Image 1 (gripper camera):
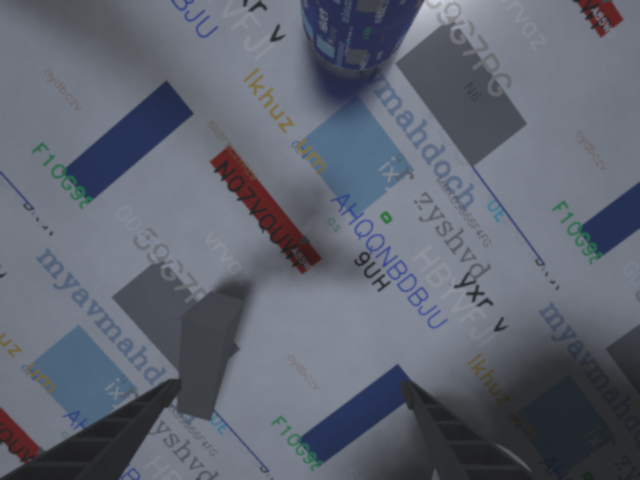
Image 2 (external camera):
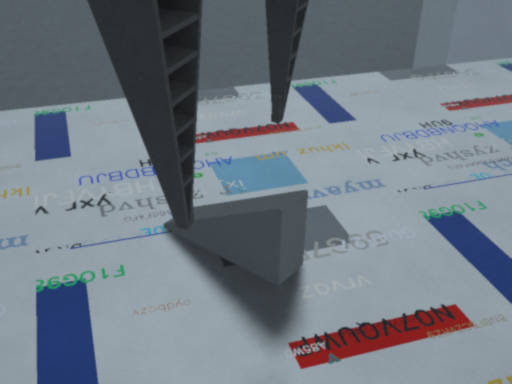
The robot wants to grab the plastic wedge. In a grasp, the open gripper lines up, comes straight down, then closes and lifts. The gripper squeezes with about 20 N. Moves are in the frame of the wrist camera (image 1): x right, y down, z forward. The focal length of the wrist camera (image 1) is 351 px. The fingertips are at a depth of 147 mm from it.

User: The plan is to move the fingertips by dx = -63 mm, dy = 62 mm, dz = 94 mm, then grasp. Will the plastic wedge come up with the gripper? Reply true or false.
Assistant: false
